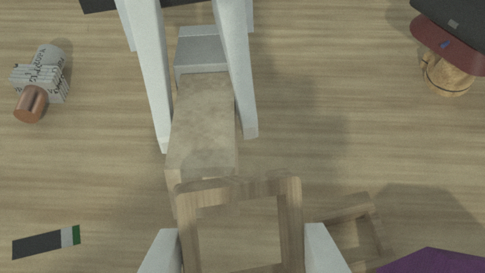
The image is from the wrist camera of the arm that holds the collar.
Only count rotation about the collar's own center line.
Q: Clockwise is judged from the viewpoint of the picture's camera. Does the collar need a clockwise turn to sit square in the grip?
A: yes

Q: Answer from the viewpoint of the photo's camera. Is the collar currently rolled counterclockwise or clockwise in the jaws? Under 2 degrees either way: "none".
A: counterclockwise
